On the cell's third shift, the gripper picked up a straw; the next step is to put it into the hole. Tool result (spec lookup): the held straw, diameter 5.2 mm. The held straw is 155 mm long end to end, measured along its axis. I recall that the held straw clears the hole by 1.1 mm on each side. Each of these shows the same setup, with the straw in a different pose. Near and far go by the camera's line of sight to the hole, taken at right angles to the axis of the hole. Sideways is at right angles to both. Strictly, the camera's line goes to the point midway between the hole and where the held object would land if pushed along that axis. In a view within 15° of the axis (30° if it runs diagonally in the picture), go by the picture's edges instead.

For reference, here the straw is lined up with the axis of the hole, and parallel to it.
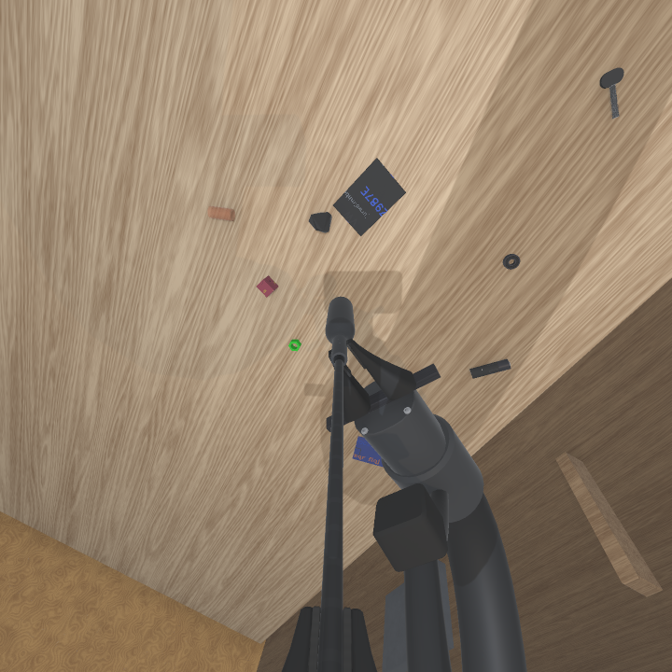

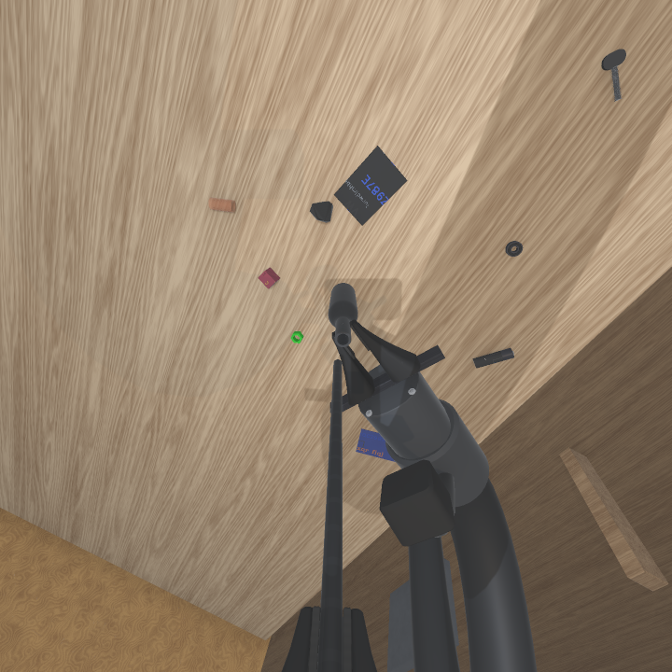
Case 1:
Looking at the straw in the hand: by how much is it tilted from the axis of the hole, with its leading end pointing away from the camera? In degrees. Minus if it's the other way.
0.0
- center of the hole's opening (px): [343, 339]

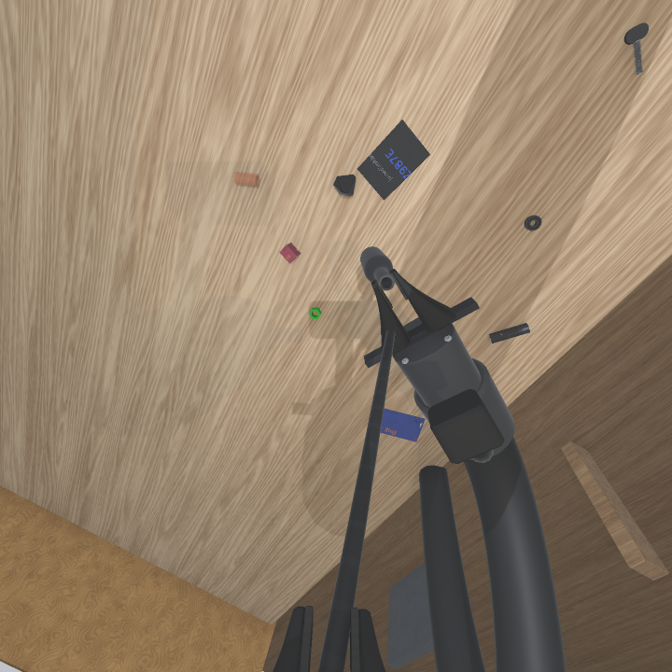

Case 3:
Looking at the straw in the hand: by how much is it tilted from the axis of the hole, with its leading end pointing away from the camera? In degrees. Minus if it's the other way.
-3.0
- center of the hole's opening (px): [386, 282]

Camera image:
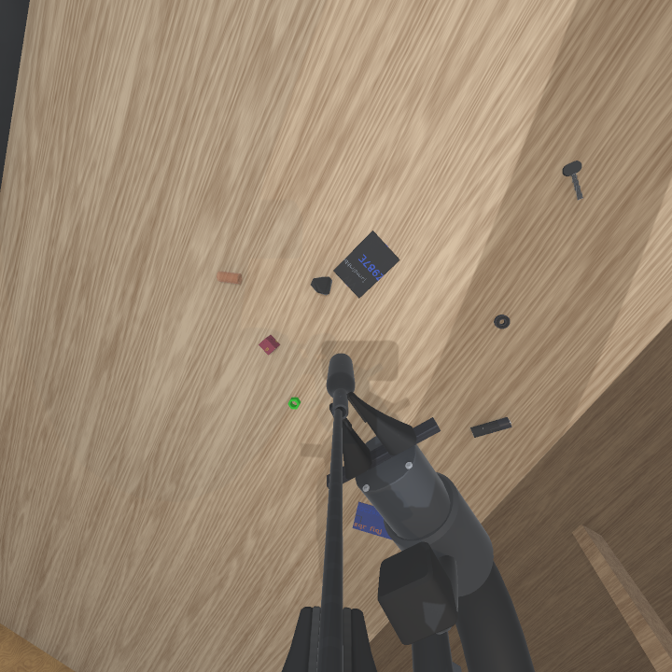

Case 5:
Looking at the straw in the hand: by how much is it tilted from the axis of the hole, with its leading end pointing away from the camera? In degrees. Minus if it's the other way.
3.7
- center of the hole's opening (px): [340, 412]

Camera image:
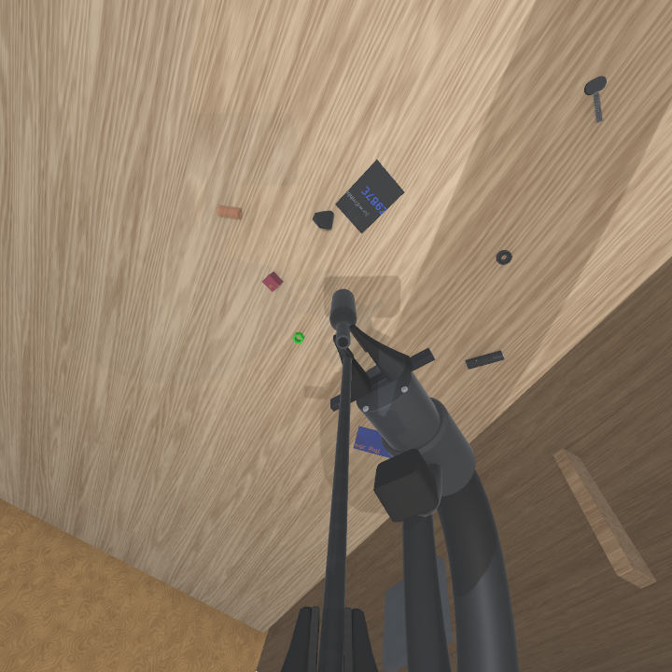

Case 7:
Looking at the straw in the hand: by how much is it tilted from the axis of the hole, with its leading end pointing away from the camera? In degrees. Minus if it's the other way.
-0.9
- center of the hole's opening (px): [343, 342]

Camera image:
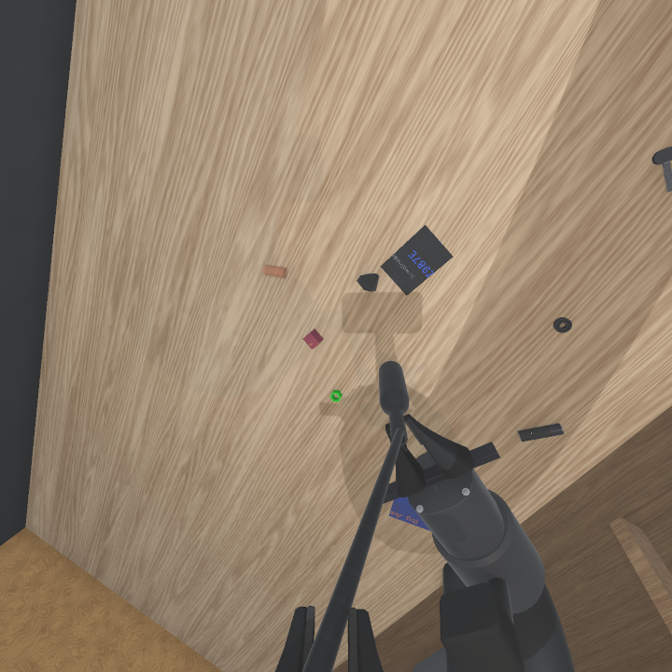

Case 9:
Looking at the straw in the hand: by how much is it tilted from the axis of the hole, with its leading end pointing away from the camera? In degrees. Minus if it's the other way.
14.1
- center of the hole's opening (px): [399, 438]

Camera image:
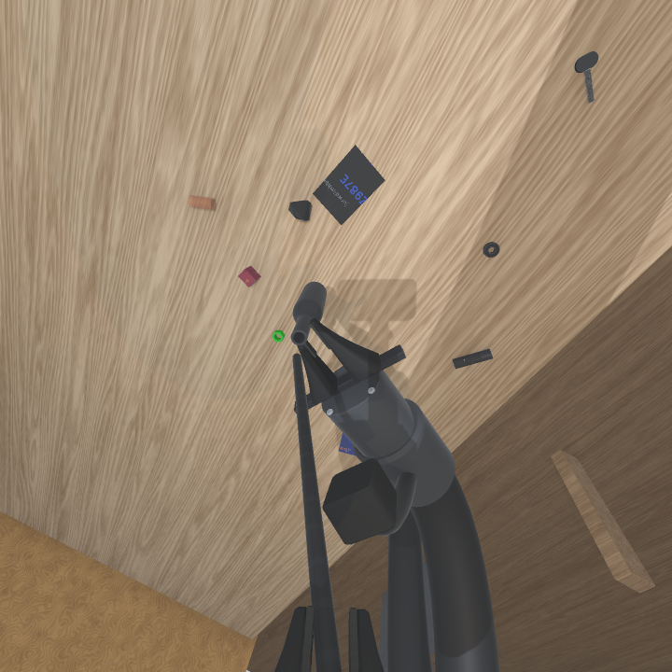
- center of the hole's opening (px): [299, 337]

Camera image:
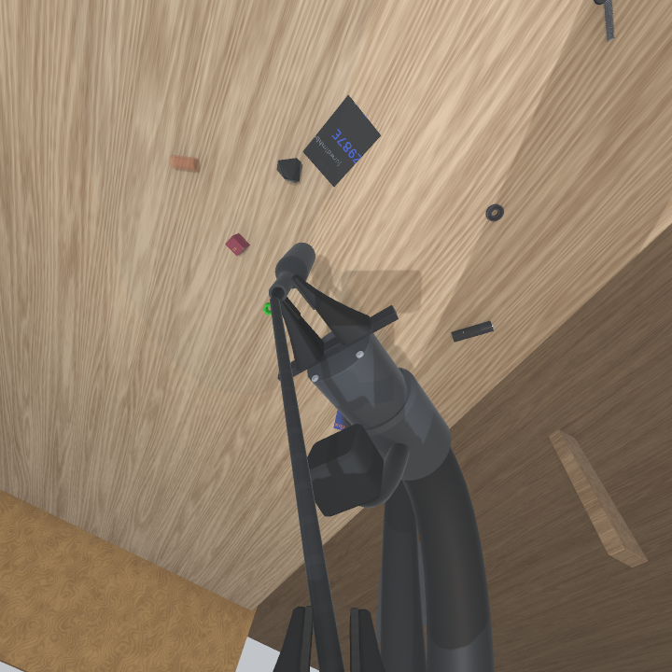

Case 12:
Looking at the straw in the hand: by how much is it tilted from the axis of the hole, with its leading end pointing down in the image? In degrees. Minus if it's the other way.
-15.7
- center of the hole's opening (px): [277, 293]
